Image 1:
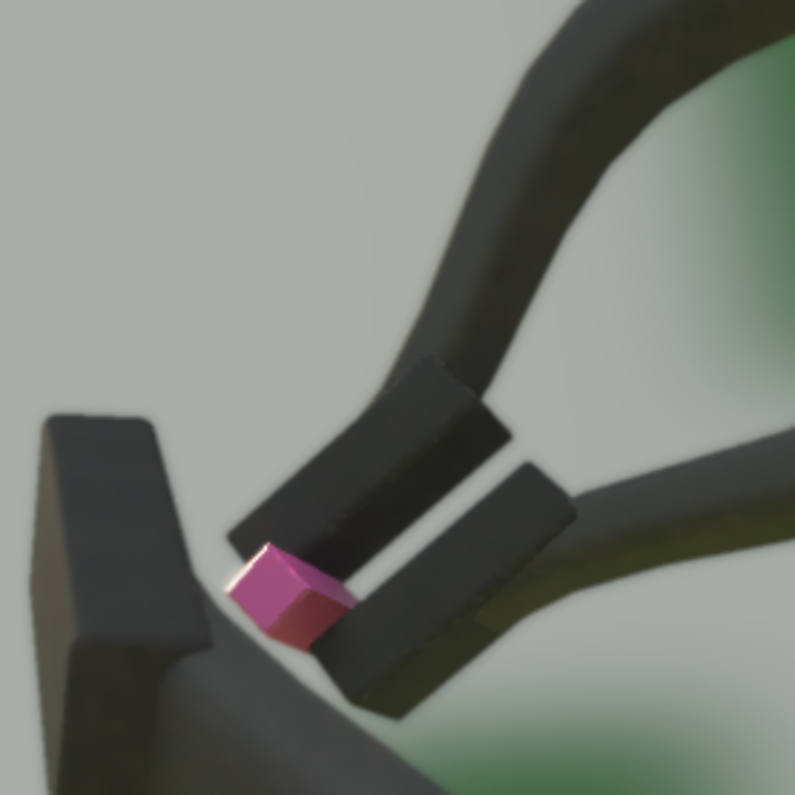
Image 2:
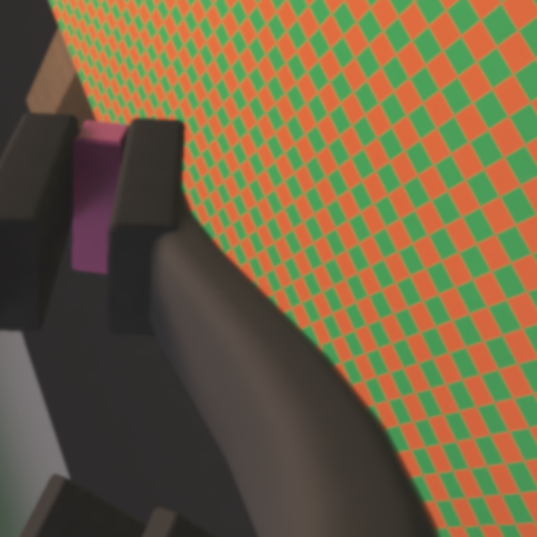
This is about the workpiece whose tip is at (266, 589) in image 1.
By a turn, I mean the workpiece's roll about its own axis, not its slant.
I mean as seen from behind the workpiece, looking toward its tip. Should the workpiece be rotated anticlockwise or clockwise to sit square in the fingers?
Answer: Anticlockwise

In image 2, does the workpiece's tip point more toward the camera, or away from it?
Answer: Away

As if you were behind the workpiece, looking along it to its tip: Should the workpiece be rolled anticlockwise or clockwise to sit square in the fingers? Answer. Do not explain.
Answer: Anticlockwise

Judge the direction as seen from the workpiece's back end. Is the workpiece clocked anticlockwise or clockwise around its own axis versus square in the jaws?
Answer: Clockwise
